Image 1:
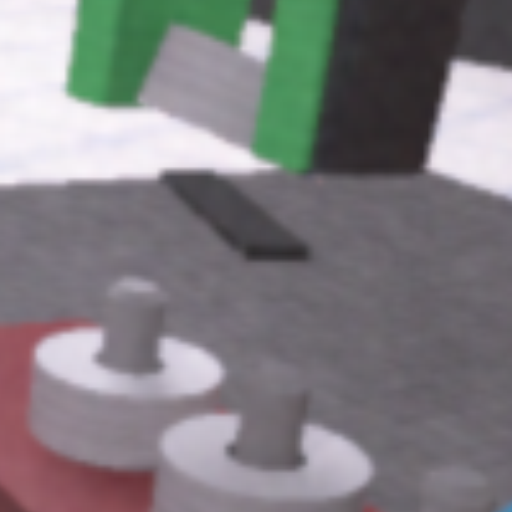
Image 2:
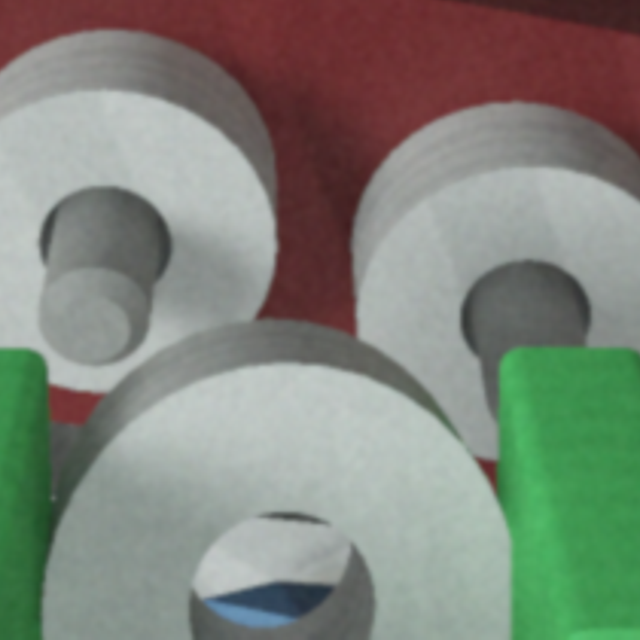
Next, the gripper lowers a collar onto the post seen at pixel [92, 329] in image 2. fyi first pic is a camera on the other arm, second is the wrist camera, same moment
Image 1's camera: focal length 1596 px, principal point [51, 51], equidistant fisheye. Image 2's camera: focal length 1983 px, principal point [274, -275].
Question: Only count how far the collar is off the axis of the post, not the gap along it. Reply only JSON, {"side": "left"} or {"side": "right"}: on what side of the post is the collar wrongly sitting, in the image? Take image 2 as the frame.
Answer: {"side": "right"}
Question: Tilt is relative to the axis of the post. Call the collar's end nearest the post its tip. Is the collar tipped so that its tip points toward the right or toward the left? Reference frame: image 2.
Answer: Its tip points toward the left.
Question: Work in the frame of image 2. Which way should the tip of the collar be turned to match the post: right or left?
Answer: Right
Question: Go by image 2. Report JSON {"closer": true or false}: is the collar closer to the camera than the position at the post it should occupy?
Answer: {"closer": true}
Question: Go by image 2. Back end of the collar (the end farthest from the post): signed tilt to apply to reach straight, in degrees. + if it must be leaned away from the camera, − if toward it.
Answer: 20°
